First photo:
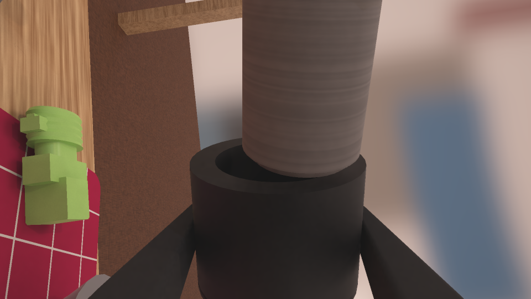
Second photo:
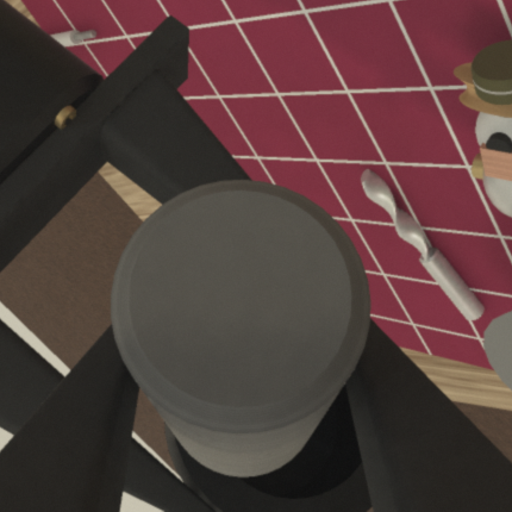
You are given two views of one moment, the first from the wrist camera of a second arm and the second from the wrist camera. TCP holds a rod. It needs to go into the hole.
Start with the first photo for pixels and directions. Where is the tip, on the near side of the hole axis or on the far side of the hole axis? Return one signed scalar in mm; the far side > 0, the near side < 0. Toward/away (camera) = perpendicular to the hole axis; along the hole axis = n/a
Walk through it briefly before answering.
Tip at (299, 153), hole at (277, 158)
Gap along the axis ≈ 3.5 mm
Pushed straight in, it lands at (299, 169)
Its miss has a component of 10.9 px to the near side
Scale that way ≈ 1.51 px/mm
Offset = 10.9 / 1.51 = 7.2 mm
So: -7.2
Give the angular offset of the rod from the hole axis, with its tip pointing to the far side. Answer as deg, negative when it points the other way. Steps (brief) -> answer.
If it were straight, the rod would be seen about 72° from end-on
It's seen about 64° from end-on
Its rear end leans 72 - 64 = 8° to the near side, so its tip points to the far side
So: 8
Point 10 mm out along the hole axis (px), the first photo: (277, 116)
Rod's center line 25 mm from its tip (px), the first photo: (308, 31)
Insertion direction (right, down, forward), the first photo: [0.01, 0.96, 0.30]
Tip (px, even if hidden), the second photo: (242, 398)
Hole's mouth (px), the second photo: (291, 406)
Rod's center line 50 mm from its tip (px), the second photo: (240, 327)
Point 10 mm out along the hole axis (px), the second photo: (303, 401)
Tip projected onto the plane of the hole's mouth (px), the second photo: (239, 400)
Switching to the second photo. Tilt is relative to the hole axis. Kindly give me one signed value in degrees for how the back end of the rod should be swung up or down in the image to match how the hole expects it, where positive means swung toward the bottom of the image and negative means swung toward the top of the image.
+3°
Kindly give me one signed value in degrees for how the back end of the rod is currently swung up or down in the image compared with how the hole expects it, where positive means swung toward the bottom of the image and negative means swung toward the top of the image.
-3°
